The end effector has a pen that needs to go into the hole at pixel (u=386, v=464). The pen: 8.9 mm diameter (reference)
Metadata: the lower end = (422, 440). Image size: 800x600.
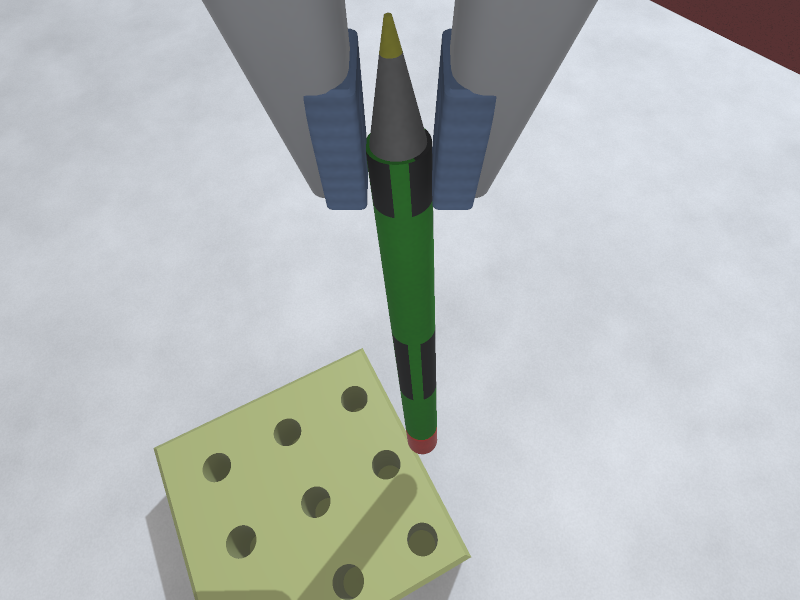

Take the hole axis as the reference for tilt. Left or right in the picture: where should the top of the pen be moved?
Right

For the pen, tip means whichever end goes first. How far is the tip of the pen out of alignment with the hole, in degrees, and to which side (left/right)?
2 degrees, right

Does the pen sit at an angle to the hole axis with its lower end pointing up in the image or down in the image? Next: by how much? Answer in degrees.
Down, 7 deg

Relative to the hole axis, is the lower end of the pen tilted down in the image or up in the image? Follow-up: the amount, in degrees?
Down, 7 deg

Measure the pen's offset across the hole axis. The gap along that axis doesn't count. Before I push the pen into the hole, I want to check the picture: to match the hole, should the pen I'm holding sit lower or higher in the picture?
lower

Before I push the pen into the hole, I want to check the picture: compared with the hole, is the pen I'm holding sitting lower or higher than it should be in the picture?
higher

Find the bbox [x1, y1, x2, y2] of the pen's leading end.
[411, 429, 433, 452]

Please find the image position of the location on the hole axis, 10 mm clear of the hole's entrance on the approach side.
(384, 458)

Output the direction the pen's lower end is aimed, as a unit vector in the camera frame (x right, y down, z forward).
[0.06, 0.59, 0.81]

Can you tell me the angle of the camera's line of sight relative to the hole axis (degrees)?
11 deg

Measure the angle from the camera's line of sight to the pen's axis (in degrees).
20 deg

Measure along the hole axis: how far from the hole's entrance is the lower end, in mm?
Can't tell exactly from nearly end-on: probably 9 to 28 mm. A look from the side would settle it.

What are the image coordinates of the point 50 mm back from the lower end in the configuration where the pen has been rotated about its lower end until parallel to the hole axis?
(424, 385)

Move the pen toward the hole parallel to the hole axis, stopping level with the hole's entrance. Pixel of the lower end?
(422, 454)
